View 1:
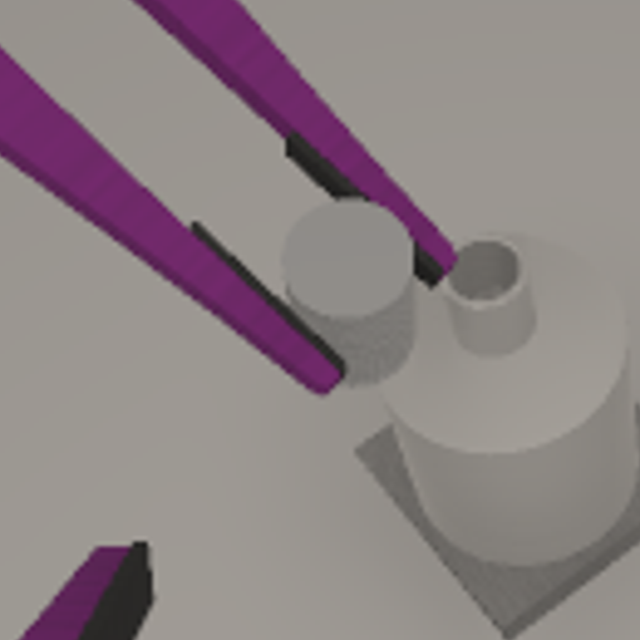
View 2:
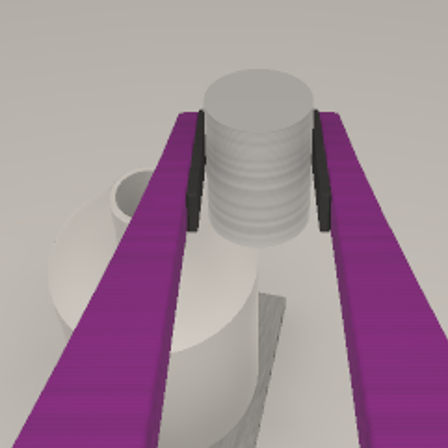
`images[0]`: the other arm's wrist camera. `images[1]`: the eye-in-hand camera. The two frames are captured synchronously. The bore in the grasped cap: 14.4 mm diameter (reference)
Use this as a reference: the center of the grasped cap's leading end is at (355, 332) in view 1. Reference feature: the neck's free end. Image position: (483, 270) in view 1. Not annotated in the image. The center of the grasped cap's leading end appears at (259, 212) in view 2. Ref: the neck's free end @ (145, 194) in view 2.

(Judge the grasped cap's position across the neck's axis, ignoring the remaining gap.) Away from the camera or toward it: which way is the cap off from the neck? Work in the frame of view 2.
toward

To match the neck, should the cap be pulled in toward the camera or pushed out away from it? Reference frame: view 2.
Pushed out

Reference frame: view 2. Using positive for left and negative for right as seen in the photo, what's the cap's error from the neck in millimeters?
-20 mm

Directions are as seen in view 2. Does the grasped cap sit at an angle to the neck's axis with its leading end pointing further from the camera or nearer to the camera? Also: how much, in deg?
11 deg nearer

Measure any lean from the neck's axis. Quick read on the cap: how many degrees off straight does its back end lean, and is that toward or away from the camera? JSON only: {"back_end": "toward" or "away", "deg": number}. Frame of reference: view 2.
{"back_end": "away", "deg": 11}

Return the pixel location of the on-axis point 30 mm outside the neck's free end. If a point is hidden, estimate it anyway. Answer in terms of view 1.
(456, 149)

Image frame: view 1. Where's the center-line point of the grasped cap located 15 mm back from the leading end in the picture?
(350, 287)

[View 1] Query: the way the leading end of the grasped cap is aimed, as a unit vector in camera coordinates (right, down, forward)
[-0.09, 0.38, 0.92]

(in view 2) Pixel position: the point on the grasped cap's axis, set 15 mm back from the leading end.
(258, 144)

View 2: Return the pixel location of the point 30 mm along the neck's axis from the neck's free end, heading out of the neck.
(130, 77)

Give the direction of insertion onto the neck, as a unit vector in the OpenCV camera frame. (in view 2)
[-0.01, 0.75, 0.66]

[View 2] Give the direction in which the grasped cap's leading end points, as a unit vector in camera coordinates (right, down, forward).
[0.00, 0.87, 0.50]

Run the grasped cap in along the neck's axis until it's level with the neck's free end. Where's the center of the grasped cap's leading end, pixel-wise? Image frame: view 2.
(259, 222)

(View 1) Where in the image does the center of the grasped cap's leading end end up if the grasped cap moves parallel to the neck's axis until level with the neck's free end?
(359, 342)

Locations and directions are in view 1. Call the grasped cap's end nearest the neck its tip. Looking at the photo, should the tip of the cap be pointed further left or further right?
It should be pointed further right.
